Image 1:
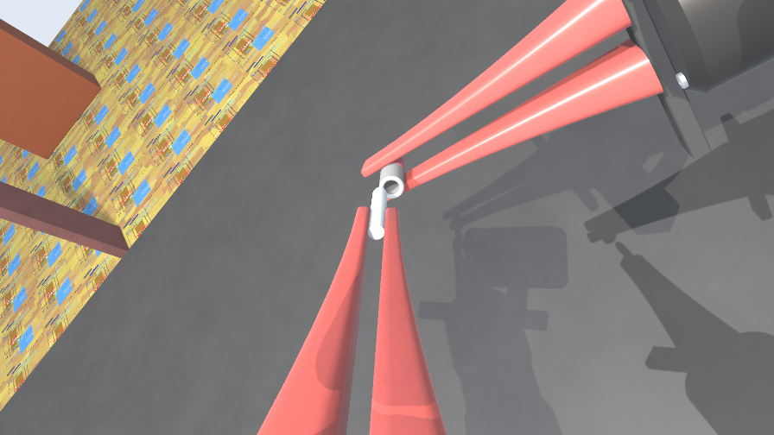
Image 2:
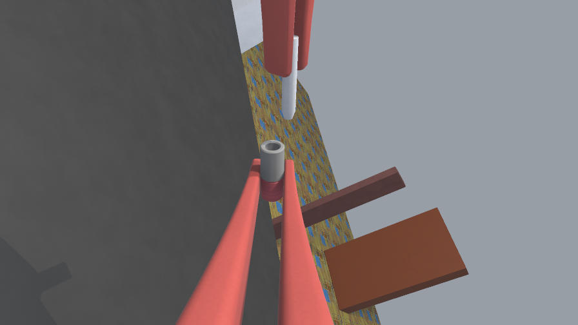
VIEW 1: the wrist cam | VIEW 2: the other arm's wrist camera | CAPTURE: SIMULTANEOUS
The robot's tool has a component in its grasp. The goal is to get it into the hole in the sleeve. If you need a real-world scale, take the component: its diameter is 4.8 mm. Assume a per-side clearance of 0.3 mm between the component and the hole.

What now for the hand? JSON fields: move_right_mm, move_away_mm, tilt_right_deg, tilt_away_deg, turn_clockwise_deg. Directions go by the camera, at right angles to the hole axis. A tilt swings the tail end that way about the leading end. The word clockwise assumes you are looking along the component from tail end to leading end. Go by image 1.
{"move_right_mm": 3.9, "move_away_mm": 4.0, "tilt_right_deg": 0, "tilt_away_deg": 0, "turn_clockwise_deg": 0}
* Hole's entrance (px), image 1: x=391, y=188
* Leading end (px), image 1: x=380, y=190
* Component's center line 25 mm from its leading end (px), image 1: x=376, y=226
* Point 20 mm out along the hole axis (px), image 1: x=390, y=213
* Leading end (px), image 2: x=288, y=117
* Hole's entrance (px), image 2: x=272, y=145
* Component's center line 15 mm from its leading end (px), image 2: x=289, y=77
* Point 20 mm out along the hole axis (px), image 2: x=272, y=95
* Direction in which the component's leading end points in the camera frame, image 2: [-0.03, 0.82, 0.57]
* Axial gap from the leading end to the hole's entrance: 11.6 mm
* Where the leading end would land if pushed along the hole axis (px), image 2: x=287, y=145
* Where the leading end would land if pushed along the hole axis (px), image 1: x=381, y=177
